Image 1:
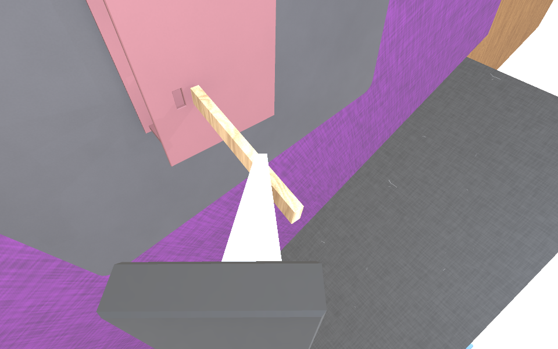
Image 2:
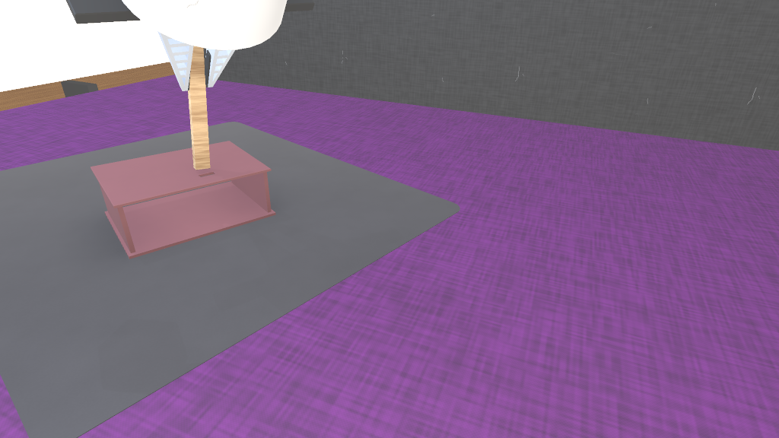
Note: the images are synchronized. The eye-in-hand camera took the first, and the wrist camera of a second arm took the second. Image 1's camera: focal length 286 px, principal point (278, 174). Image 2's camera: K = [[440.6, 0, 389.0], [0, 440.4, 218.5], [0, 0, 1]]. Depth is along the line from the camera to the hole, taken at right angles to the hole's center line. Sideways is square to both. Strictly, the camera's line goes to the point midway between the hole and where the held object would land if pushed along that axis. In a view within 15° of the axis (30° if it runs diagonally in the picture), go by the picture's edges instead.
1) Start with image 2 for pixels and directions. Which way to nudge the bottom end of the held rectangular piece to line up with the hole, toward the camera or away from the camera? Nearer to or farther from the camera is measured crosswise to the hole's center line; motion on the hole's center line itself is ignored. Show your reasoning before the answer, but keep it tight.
Image 2: tip at (202, 168), hole at (207, 174)
Image 1: tip at (195, 94), hole at (179, 99)
Let g be the gap along the axis, d the offset away from image 2's camera, and s the offset to the right in image 2
s ≈ -2.7 mm
In image 2 it looks 4.9 mm out along the axis: 0.93 g + 0.37 d = 4.9
In image 1 it looks 7.8 mm across the axis (right is positive): 0.77 d - 0.64 s = 7.8
Solving: g = 2.1 mm, d = 7.9 mm
Answer: toward
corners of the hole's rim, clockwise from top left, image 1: (172, 91), (181, 88), (186, 105), (177, 109)
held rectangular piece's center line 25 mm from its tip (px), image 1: (220, 123)
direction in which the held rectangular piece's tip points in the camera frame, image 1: [-0.60, -0.69, 0.41]
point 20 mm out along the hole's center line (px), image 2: (202, 147)
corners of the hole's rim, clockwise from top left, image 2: (198, 174), (213, 171), (215, 173), (200, 176)
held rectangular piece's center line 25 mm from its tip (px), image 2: (199, 135)
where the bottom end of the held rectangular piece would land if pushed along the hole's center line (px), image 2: (202, 170)
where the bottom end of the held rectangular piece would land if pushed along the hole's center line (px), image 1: (193, 92)
